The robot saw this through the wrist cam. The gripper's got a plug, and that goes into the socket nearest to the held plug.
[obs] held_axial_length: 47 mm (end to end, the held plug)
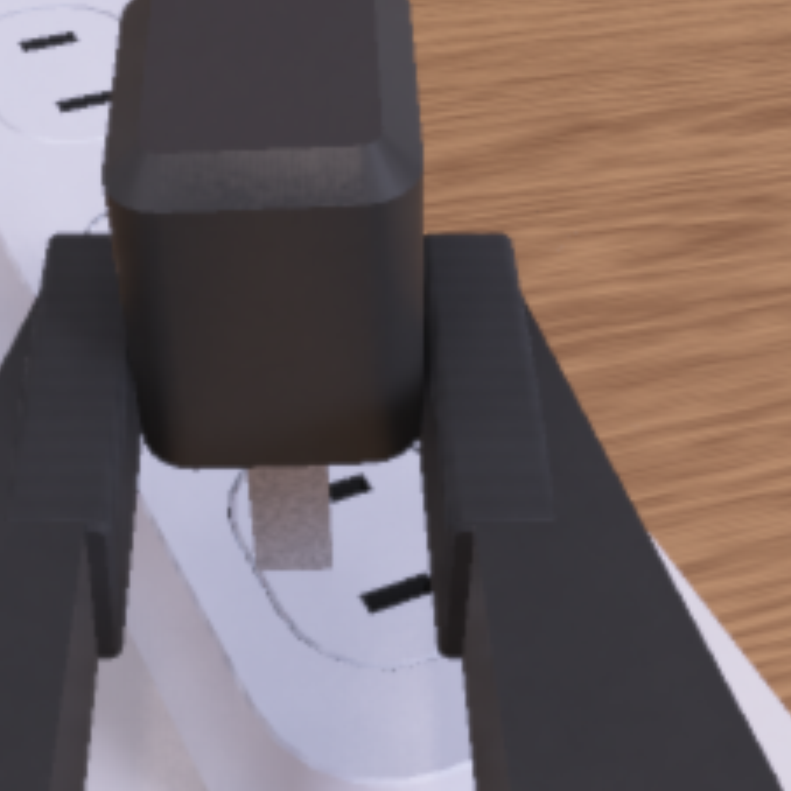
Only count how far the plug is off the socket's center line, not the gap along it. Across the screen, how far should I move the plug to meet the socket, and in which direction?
7 mm to the right
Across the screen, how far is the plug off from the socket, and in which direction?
7 mm to the left
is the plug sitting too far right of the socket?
no
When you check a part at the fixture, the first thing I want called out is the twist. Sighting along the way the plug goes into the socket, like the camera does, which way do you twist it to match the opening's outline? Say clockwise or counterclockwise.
counterclockwise
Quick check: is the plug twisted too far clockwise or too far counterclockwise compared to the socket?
clockwise
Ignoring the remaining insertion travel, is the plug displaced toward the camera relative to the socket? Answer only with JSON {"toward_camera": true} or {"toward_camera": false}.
{"toward_camera": true}
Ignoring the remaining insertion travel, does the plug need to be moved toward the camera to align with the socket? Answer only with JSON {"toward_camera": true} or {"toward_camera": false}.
{"toward_camera": false}
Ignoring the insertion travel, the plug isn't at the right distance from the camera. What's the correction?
Move it farther from the camera.
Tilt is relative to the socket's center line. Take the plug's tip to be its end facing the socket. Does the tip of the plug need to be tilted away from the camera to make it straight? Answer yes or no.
no
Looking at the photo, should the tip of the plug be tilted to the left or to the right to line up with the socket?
To the left.
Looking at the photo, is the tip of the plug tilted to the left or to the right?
To the right.
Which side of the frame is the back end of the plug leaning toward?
Left
